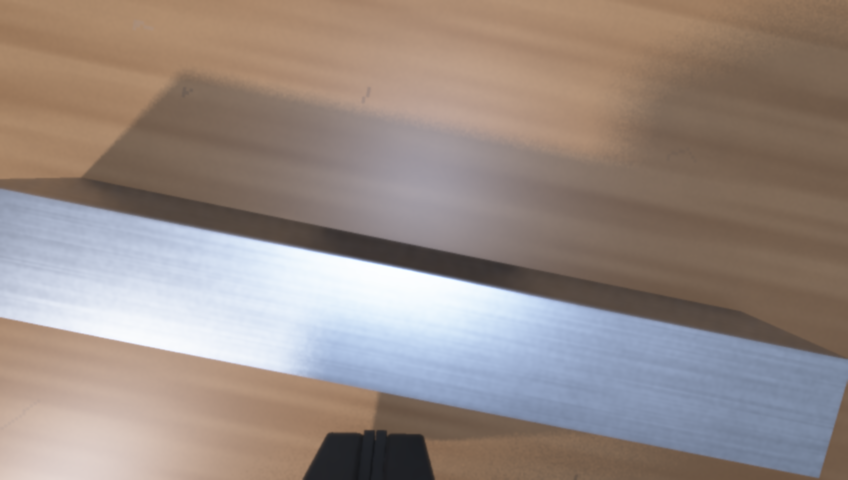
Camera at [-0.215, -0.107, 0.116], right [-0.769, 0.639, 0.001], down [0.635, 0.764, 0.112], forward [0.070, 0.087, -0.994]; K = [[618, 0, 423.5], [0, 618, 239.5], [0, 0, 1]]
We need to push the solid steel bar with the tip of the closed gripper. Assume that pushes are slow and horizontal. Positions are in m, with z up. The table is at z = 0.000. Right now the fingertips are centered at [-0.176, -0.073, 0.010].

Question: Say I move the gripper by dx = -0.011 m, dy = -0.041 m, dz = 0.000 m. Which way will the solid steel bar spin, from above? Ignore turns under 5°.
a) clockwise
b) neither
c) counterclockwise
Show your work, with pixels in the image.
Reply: The push goes from [376, 457] to [271, 243].
In the image, it goes mostly up.
The center of mass is at [403, 308]. Projected to the push's height, it's at [404, 302].
The push's line passes left of the center of mass.
Pushing up, left of the center of mass, turns it clockwise.
Answer: a
